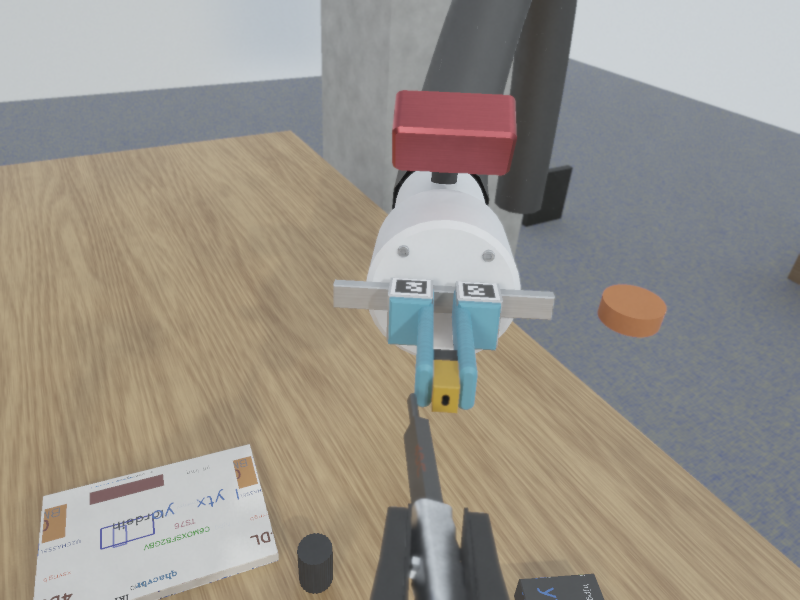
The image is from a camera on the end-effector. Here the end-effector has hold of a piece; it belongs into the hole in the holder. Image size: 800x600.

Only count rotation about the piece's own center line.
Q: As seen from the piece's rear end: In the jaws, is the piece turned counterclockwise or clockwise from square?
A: clockwise
